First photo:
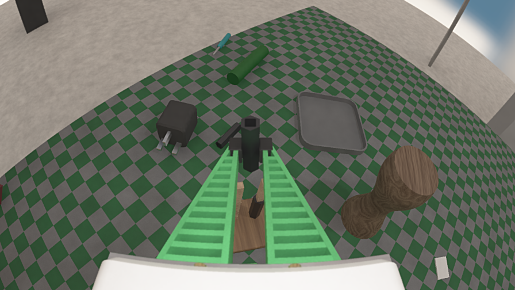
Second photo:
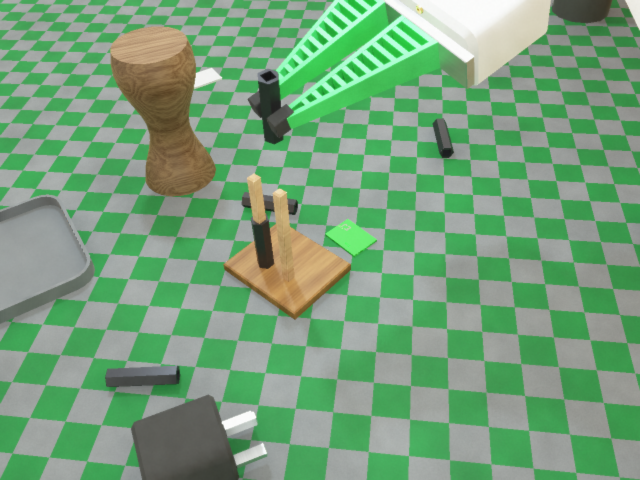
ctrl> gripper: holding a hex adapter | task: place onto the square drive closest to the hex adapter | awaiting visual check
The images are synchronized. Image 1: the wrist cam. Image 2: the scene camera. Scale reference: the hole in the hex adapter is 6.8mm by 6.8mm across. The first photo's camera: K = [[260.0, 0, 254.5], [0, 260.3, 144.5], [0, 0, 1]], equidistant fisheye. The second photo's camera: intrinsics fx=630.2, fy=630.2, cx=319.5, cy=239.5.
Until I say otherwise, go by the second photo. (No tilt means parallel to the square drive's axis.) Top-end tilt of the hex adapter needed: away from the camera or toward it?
The top end needs tilting 8° away from the camera.

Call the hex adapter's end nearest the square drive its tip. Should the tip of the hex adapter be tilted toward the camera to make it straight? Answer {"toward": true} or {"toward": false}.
{"toward": true}

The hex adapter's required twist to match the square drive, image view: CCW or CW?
CCW

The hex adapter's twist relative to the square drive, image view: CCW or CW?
CW

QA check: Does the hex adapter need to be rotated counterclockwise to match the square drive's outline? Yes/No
Yes

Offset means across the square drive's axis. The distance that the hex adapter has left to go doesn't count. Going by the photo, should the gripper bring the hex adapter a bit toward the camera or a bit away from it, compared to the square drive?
A bit toward the camera, 6 mm.
